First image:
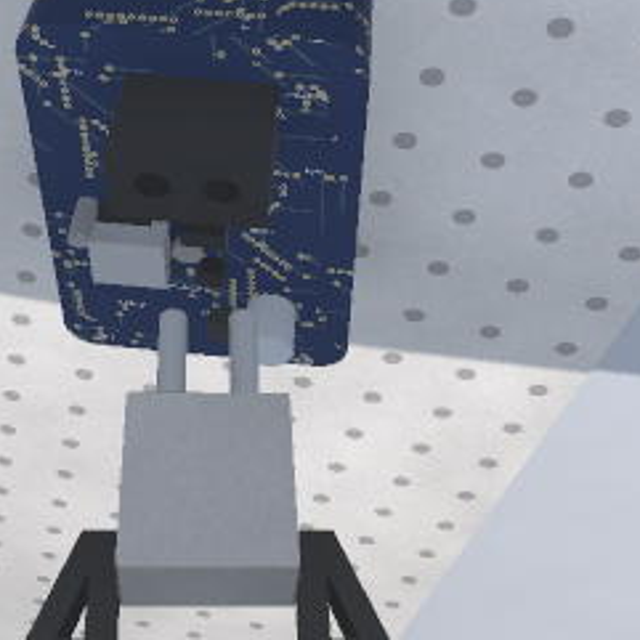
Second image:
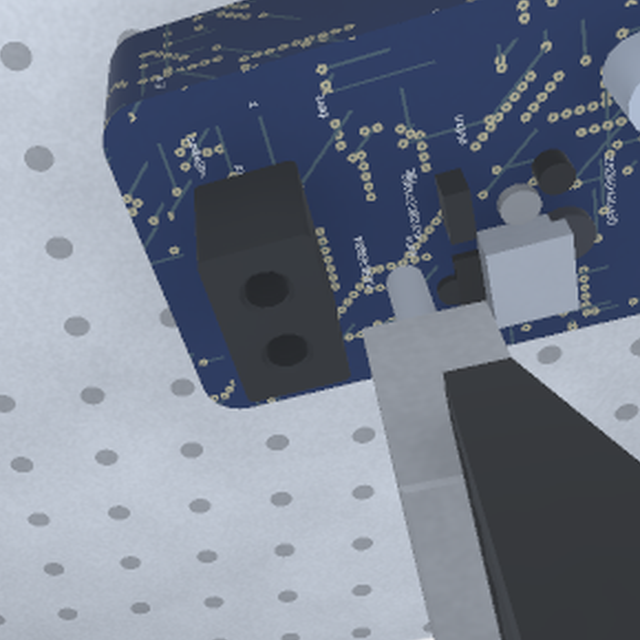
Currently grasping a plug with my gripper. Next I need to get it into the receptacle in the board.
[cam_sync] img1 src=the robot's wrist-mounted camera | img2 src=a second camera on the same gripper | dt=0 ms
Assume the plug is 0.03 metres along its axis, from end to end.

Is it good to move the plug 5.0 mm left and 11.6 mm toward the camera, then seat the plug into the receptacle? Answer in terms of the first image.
Not yet. Tilt the plug's back end 7° left, pivoting on its tip. Then make that move, and guide it straight in.
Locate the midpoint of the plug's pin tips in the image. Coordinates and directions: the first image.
(208, 317)
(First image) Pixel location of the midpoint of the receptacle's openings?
(186, 191)
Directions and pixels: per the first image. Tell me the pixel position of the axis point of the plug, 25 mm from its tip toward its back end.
(207, 535)
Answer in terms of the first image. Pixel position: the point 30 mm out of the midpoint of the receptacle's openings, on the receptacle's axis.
(138, 434)
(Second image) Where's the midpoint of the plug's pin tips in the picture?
(412, 320)
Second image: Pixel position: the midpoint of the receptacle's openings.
(277, 324)
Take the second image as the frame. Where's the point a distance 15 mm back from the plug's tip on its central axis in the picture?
(447, 427)
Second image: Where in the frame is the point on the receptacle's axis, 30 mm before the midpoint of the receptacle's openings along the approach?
(313, 581)
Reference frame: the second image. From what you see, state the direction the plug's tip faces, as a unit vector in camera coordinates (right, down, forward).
[0.01, -0.54, 0.84]
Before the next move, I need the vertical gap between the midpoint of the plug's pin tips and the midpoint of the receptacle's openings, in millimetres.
7.9 mm
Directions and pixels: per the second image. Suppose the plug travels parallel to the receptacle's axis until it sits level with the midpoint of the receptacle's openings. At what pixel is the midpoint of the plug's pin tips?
(396, 265)
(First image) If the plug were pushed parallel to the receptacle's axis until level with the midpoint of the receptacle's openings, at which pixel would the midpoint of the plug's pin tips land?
(216, 262)
